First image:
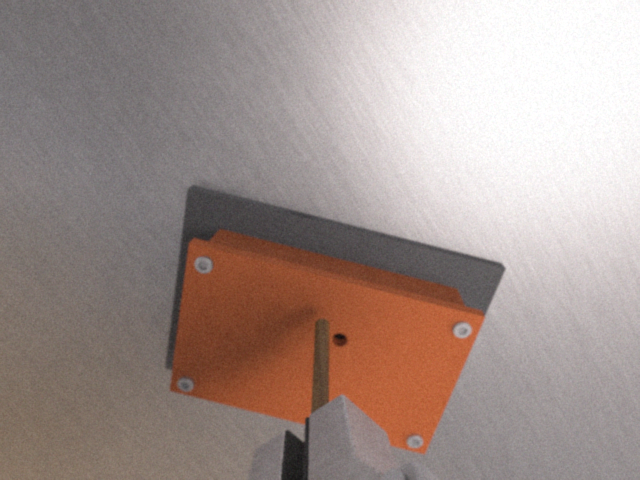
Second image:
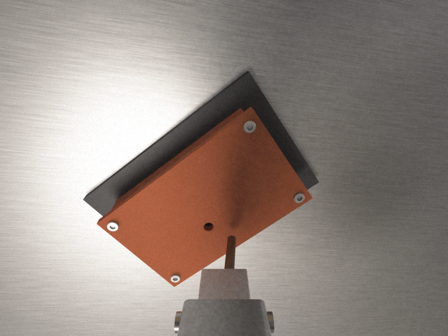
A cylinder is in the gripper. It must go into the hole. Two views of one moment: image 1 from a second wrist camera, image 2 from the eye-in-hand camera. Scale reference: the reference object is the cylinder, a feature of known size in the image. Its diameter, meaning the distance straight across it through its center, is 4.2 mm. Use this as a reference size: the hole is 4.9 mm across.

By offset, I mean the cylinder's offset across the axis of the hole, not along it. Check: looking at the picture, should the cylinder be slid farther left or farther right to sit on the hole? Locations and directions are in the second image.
Farther left
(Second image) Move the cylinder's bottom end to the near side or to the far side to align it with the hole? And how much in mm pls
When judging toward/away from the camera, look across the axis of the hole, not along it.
near side, 4.2 mm
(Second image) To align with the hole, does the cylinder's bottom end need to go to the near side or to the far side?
near side
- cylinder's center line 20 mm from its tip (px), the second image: (229, 266)
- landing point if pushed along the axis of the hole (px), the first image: (323, 311)
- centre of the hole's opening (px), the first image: (339, 340)
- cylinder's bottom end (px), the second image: (231, 238)
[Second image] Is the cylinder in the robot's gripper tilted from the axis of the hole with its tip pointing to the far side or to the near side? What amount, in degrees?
far side, 6.0 degrees
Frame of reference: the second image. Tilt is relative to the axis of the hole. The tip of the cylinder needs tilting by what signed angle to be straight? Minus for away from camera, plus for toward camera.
+6.0°
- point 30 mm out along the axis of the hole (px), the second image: (213, 271)
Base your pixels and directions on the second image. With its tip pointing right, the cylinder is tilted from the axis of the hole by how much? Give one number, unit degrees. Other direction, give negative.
10.0
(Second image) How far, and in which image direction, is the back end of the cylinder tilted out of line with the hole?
10.0° to the left
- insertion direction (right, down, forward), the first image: [0.08, -0.36, 0.93]
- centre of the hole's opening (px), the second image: (208, 227)
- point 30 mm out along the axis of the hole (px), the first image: (334, 409)
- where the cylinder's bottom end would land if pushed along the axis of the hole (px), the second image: (229, 230)
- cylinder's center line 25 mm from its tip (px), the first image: (320, 394)
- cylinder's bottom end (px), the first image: (322, 323)
